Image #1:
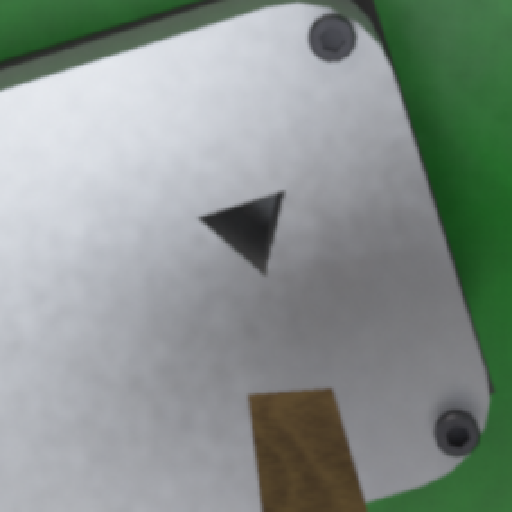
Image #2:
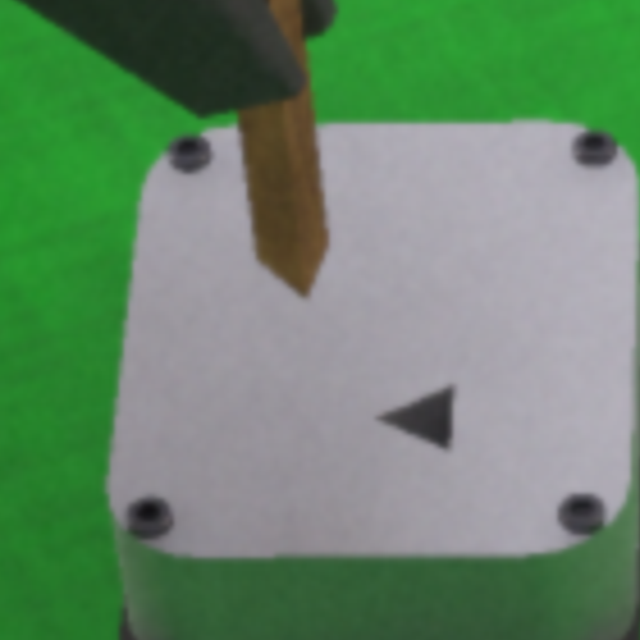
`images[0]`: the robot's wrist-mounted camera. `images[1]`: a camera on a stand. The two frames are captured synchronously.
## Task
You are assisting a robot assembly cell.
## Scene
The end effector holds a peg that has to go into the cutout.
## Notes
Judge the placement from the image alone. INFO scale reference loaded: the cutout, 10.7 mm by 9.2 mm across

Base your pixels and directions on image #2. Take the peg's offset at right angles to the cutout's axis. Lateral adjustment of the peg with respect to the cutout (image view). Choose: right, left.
Right
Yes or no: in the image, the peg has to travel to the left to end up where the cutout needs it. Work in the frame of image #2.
No
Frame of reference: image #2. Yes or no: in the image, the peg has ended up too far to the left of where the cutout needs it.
Yes
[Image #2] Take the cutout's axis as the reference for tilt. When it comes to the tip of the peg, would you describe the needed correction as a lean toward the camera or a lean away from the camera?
Toward
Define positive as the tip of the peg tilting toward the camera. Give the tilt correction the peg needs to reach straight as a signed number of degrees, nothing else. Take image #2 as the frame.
4
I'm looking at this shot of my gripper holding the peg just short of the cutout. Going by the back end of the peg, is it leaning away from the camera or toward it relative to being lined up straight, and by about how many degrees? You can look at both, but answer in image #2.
Toward the camera, 4°
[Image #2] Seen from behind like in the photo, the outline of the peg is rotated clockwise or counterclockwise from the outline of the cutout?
clockwise
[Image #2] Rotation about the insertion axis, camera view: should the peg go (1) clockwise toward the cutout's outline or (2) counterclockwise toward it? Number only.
2
